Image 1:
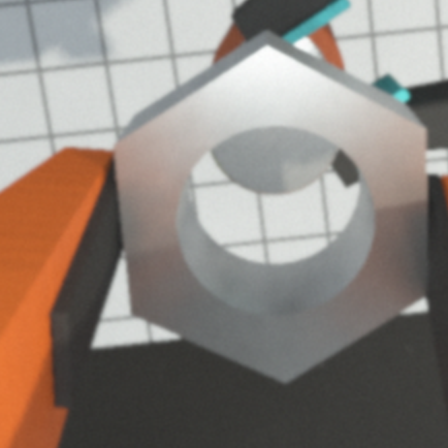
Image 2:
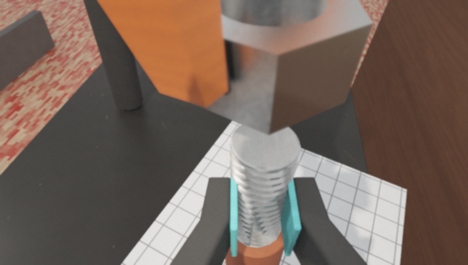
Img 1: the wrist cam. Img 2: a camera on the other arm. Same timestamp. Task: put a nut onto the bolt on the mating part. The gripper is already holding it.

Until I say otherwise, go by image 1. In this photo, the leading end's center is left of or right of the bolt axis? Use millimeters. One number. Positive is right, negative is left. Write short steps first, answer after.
Leading end at x=274, y=182, bolt at x=273, y=131
Gap along the axis ≈ 25.2 mm
Pushed straight on, it lands at x=277, y=145
Its miss has a component of 3.6 px right
Scale that way ≈ 5.87 px/mm
Offset = 3.6 / 5.87 = 0.6 mm
Final answer: 0.6

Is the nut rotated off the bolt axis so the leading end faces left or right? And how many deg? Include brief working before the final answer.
Leading end at x=274, y=182
20 mm back along its center line: x=276, y=222
If it were straight, that would be at x=271, y=223
The difference has a component of 4.9 px right
At about 7.92 px/mm, that's 4.9 / 7.92 = 0.6 mm
Its rear end leans asin(0.6 / 20) = 2° that way, so its leading end points left
Final answer: 2° left

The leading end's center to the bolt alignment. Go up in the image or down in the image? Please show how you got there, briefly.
Leading end at x=274, y=182, bolt at x=273, y=131
Gap along the axis ≈ 25.2 mm
Pushed straight on, it lands at x=277, y=145
Its miss has a component of 13.5 px down in the image
Scale that way ≈ 5.72 px/mm
Offset = 13.5 / 5.72 = 2.4 mm
Final answer: Up

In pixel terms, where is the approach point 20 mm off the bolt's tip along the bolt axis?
x=270, y=158

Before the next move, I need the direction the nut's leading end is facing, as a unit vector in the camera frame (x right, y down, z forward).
[-0.10, -0.26, 0.96]

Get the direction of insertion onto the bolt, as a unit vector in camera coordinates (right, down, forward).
[-0.07, -0.27, 0.96]

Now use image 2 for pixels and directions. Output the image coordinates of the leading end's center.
x=263, y=75

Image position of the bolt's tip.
x=265, y=141

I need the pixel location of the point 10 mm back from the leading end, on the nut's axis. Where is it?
x=266, y=42

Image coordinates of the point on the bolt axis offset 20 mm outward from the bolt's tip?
x=270, y=92

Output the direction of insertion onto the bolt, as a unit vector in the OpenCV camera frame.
[0.00, 0.70, 0.71]

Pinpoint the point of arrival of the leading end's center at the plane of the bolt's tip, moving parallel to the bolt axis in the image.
x=258, y=139
